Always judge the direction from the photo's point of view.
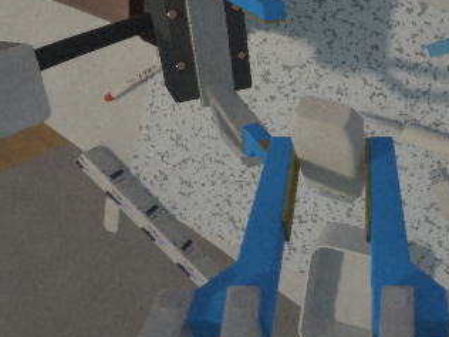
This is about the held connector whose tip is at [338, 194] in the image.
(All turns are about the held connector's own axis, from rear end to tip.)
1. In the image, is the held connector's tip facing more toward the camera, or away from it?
Away
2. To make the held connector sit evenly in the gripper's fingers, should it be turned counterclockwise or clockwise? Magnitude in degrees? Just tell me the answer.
Counterclockwise, 17°
